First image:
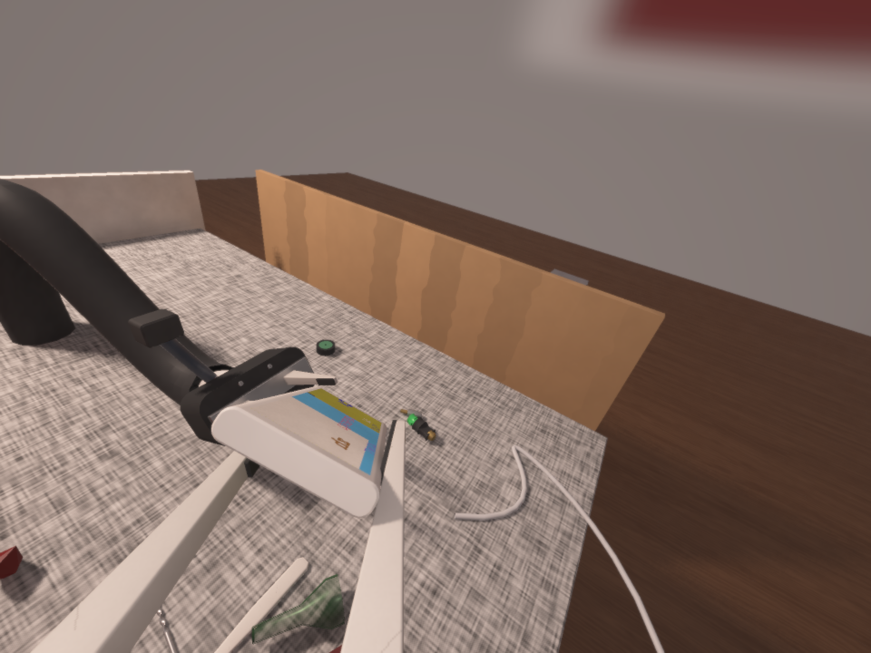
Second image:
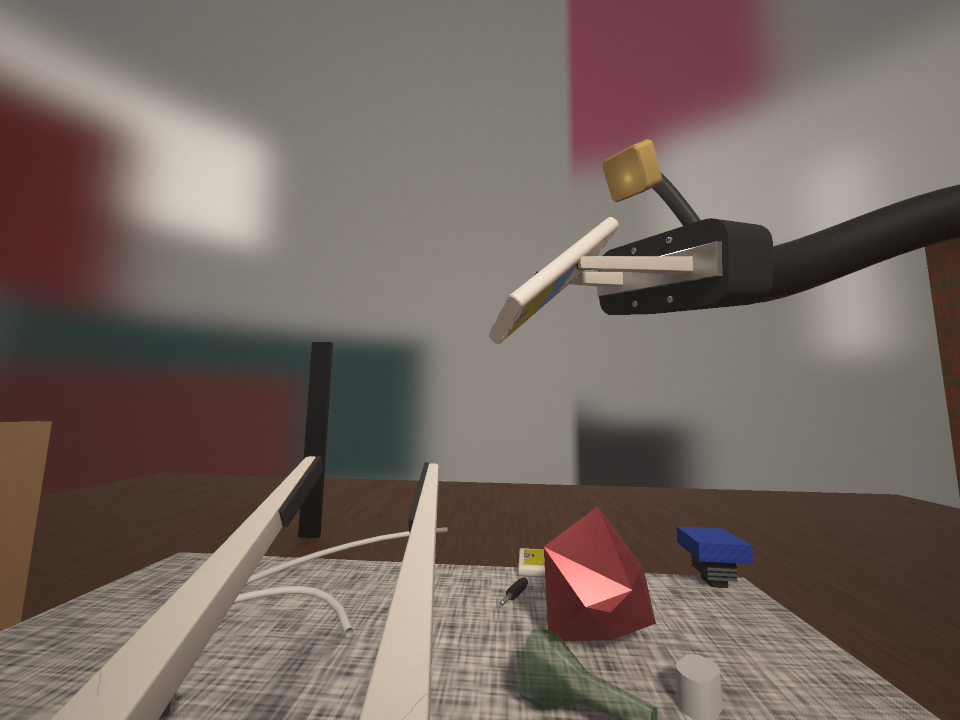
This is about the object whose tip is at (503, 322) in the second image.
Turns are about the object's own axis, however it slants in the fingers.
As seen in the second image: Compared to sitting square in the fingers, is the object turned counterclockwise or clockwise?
counterclockwise

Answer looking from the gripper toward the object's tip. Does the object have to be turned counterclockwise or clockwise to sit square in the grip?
counterclockwise
